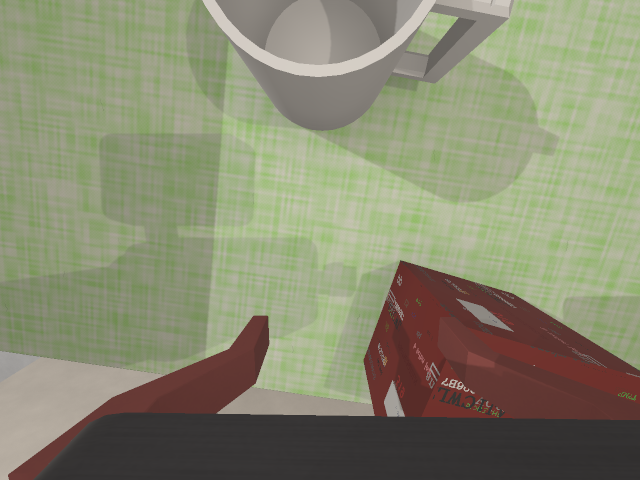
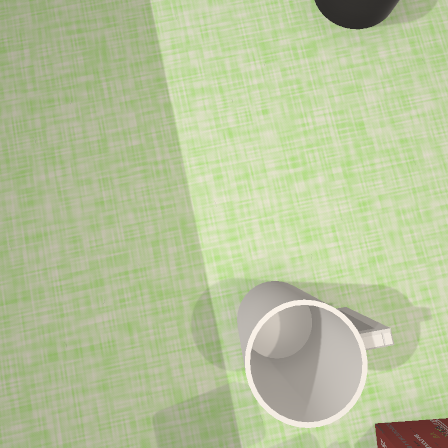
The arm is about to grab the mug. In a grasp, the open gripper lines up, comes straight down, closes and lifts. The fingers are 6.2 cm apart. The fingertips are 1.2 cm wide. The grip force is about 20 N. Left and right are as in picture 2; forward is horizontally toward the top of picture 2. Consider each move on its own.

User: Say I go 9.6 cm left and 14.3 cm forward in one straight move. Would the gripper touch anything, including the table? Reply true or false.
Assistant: false

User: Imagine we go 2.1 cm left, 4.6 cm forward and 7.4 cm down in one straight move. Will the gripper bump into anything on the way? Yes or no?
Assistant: No

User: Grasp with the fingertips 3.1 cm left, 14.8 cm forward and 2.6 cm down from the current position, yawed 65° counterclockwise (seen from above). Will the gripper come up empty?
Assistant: No

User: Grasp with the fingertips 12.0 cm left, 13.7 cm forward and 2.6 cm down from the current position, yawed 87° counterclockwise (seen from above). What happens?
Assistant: The fingers miss it, and close on air.

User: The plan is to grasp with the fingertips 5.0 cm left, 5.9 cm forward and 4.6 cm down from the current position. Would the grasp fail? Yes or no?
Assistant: Yes

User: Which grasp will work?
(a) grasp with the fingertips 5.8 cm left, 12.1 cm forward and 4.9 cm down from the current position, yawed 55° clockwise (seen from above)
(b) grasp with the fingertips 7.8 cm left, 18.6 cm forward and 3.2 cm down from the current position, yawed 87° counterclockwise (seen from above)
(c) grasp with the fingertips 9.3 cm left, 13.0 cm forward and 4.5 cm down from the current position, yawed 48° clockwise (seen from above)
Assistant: (c)

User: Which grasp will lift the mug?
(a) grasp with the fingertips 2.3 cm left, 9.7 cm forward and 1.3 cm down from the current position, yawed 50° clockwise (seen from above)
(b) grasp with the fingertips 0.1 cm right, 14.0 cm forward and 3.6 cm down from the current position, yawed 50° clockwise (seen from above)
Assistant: (a)
